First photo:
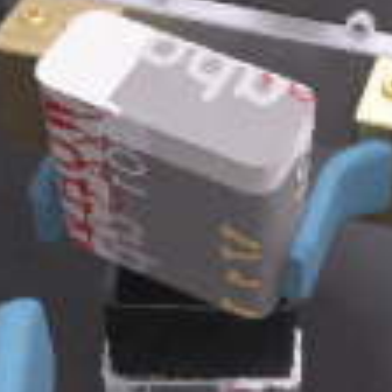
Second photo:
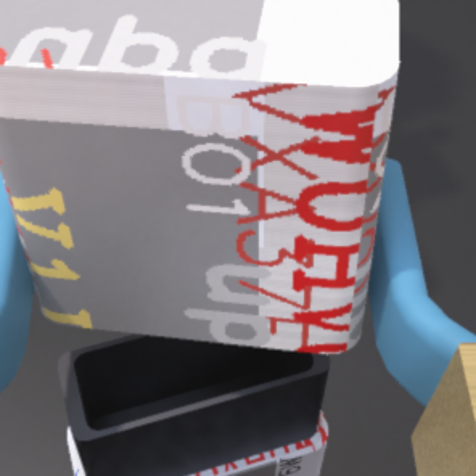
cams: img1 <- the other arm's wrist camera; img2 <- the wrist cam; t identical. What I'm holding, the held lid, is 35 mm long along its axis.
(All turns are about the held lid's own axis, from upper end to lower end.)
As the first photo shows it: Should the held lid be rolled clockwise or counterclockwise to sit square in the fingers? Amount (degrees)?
10° counterclockwise

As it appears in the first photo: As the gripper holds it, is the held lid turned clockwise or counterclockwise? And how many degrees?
10° clockwise

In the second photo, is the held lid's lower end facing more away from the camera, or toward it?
Away

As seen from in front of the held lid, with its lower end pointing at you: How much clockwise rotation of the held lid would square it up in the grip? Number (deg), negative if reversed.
10
